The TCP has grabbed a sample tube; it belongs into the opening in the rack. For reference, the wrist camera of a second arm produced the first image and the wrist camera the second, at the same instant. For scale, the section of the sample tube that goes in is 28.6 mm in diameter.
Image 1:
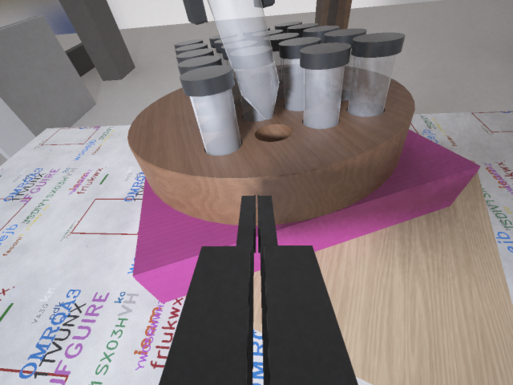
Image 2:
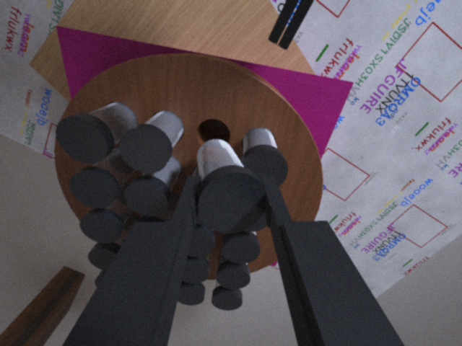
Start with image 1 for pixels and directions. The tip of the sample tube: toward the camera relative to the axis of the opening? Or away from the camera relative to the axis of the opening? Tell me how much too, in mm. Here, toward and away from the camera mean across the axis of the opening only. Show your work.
Image 1: tip at [268, 116], opening at [273, 132]
Image 2: tip at [211, 147], opening at [213, 135]
Let g be the gap along the axis, d the offset away from image 1's camera, and s the offset to the right in image 1
s ≈ -3.0 mm
In image 1 it looks 12.7 mm out along the axis: 0.9 g + 0.44 d = 12.7
In image 2 it looks 10.4 mm out along the axis: 0.37 g + 0.92 d - 0.11 s = 10.4
Solving: g = 10.9 mm, d = 6.6 mm
=> Away, 6.6 mm
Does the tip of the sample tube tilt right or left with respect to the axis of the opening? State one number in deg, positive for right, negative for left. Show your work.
Tip at [268, 116]
50 mm back along its center line: [249, 52]
If it were straight, that would be at [261, 44]
The difference has a component of 12.3 px left
At about 1.52 px/mm, that's 12.3 / 1.52 = 8.1 mm
Its rear end leans asin(8.1 / 50) = 9° that way, so its tip points right
=> 9
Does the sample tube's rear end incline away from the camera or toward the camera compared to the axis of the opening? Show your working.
If it were straight, the sample tube would be seen about 67° from end-on
It's seen about 56° from end-on
Its rear end leans 67 - 56 = 11° toward the camera, so its tip points away from the camera
=> Toward
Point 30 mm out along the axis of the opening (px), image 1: [270, 94]
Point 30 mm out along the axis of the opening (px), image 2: [208, 148]
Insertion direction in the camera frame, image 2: [0.05, -0.50, 0.86]
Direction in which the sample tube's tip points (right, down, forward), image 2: [-0.19, -0.40, 0.90]
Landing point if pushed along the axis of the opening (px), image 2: [213, 142]
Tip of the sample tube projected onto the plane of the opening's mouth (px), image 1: [269, 129]
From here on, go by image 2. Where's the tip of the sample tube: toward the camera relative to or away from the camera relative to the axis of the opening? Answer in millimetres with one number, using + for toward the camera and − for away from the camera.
-6.9
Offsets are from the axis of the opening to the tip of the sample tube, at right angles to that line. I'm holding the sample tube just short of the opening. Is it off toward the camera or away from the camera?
It's off away from the camera.
